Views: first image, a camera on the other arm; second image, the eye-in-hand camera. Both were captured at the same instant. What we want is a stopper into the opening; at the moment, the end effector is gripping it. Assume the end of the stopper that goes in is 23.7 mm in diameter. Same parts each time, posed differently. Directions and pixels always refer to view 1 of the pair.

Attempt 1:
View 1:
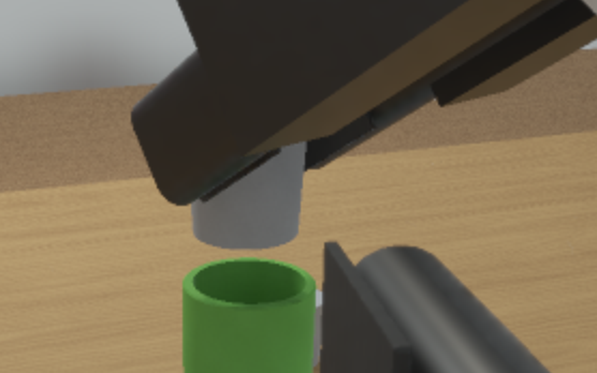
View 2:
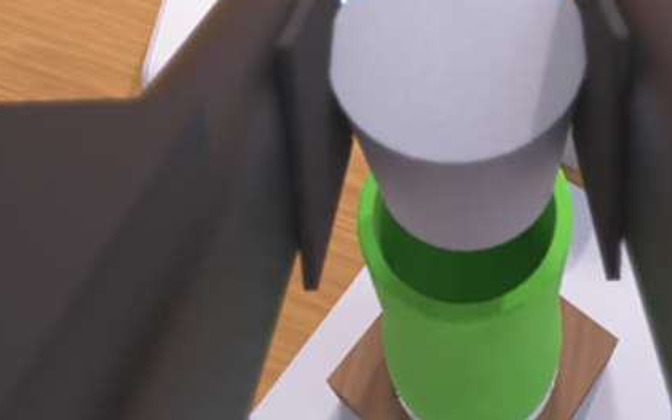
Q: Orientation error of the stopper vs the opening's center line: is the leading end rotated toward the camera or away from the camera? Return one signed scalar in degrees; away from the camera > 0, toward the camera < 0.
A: 1
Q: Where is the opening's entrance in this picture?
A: [248, 281]
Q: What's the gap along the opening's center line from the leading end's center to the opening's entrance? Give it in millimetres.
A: 10.7 mm

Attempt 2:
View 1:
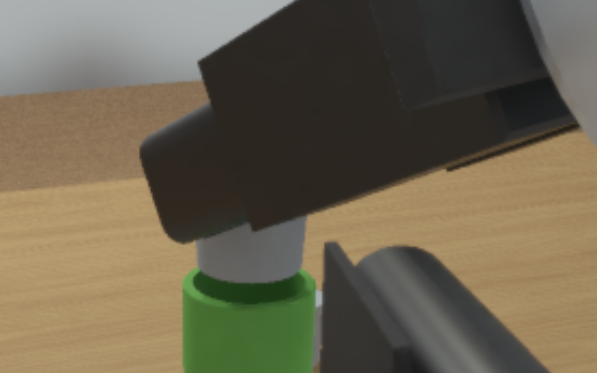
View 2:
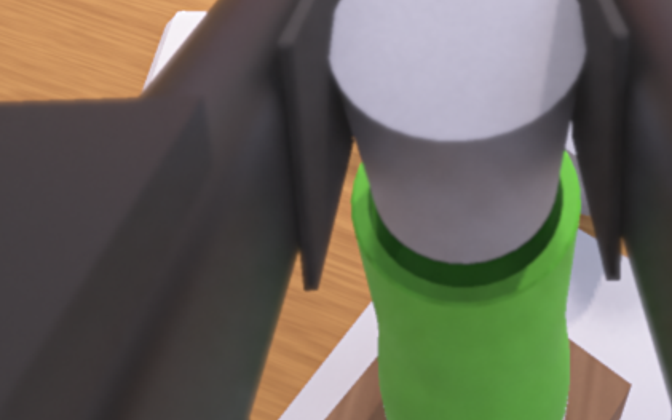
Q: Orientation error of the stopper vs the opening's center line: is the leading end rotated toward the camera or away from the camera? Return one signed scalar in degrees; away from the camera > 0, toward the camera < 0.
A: 0
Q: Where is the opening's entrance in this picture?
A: [248, 281]
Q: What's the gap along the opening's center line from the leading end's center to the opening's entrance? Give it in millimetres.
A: 4.1 mm
